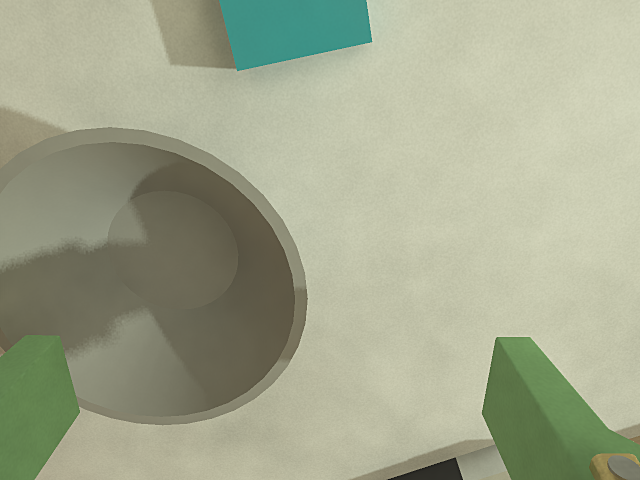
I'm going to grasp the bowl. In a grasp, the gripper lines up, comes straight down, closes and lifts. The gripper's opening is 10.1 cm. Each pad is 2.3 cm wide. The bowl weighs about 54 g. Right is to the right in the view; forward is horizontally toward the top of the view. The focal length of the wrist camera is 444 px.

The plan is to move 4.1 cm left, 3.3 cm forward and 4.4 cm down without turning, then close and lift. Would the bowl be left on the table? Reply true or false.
false

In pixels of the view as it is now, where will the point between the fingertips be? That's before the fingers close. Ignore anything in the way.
(151, 193)

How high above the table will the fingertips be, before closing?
1.1 cm
